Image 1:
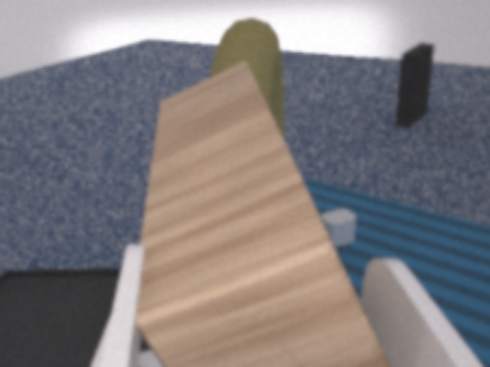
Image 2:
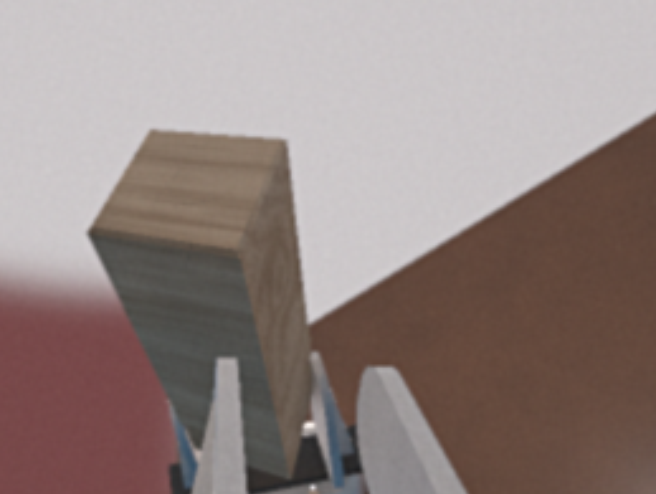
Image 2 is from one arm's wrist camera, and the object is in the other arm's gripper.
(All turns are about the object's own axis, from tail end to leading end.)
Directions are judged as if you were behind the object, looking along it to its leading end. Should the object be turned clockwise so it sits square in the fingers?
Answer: yes
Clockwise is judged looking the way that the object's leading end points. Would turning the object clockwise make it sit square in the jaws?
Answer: yes
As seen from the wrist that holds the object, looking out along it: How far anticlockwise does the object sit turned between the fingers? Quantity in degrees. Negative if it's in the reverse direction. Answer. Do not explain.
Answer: 29
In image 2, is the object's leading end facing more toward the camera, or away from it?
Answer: toward
